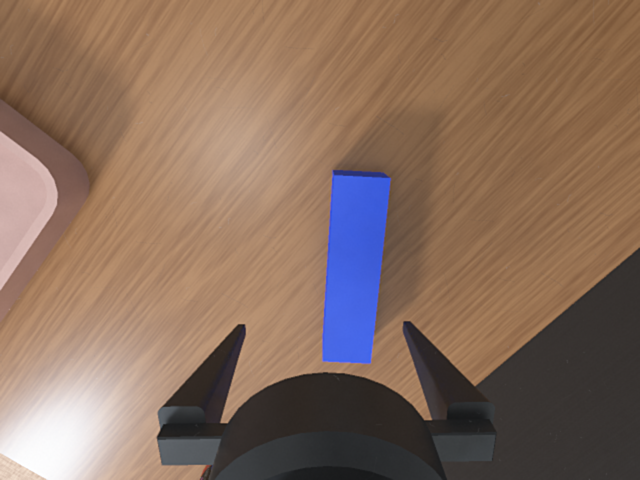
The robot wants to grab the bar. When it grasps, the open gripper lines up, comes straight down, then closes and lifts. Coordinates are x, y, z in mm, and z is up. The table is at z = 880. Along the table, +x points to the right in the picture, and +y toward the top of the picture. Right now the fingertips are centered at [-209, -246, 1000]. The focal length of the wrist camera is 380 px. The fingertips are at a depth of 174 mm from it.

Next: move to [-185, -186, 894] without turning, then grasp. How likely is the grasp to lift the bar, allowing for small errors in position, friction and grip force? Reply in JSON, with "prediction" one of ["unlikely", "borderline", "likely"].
{"prediction": "unlikely"}

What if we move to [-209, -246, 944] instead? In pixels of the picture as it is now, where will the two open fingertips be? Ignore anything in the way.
[263, 279] and [383, 277]

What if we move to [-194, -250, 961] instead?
[287, 298] and [415, 295]

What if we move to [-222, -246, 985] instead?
[225, 312] and [370, 310]

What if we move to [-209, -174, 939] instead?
[258, 155] and [388, 153]

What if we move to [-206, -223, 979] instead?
[257, 265] and [403, 262]

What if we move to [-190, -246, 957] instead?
[293, 289] and [420, 286]

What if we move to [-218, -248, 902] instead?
[259, 258] and [361, 256]

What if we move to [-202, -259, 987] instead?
[267, 337] and [410, 334]
